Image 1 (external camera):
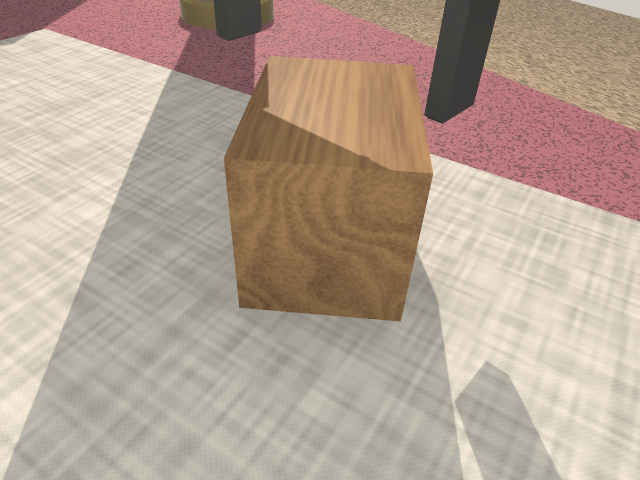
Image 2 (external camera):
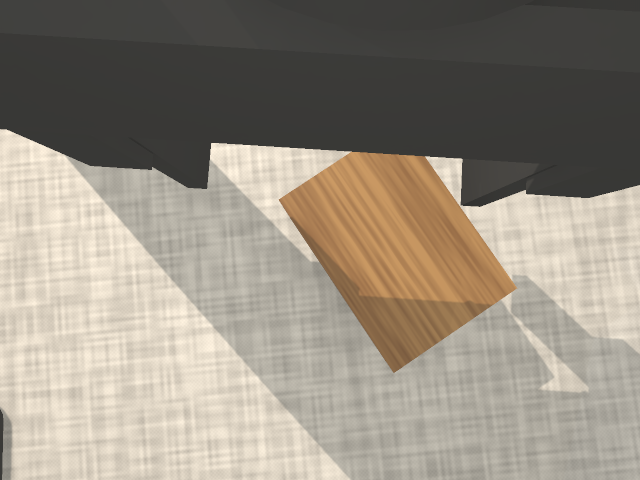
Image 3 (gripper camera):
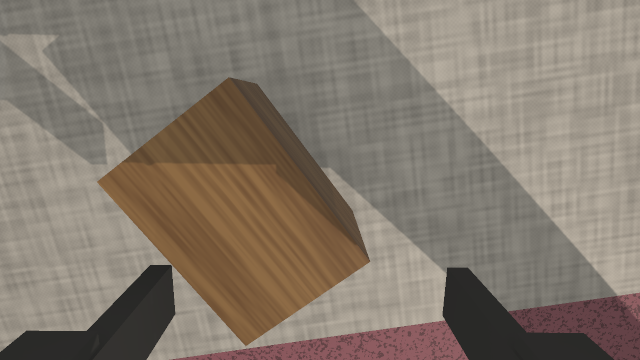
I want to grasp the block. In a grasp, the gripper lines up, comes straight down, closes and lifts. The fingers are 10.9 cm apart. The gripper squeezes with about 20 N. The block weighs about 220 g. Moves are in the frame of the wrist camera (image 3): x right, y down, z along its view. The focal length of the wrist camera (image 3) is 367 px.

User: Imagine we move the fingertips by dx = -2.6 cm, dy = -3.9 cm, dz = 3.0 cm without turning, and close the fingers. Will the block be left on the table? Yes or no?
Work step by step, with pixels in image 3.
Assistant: Open fingertips: (145, 188) and (369, 191)
Their height above the table: 2.5 cm
Way in: clear.
The fingers overlap it by 4.1 cm from their tips.
Width at the pads: 7.9 cm
Once gripped, the pads press on it about 15° from head-on.
Weight: about 220 g
Center of mass: (252, 199), 0.5 cm horizontally from the middle of where it's gripped
The pads can hold that.
Answer: No

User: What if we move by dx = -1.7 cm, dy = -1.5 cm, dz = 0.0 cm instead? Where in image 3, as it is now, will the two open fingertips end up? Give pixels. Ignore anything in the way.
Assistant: (133, 250) and (402, 252)

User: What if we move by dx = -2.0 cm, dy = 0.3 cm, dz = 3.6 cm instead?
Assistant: (163, 273) and (380, 275)

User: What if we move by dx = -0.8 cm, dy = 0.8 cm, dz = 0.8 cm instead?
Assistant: (161, 301) and (417, 303)

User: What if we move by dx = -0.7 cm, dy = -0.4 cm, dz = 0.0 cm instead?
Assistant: (157, 279) and (426, 281)

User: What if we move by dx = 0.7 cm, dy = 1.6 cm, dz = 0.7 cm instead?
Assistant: (197, 321) and (453, 322)

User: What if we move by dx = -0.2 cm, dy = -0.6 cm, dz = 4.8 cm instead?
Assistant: (207, 250) and (410, 251)
